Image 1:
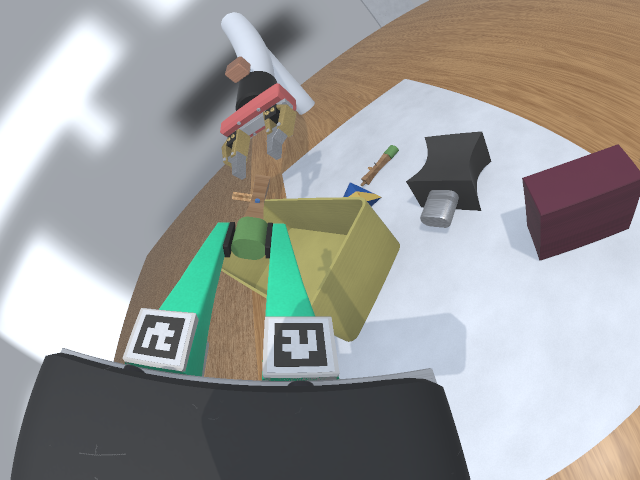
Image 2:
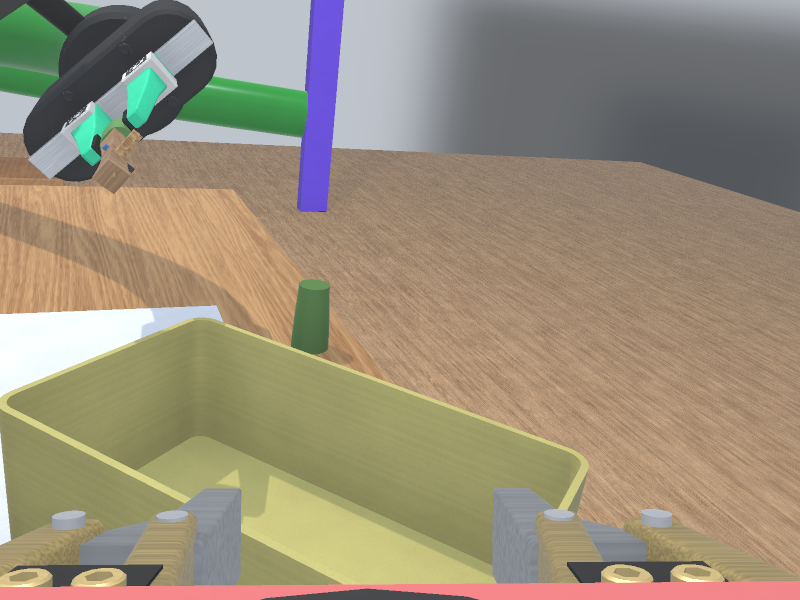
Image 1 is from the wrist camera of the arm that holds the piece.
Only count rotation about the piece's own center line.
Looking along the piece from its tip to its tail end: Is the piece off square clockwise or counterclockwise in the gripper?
counterclockwise
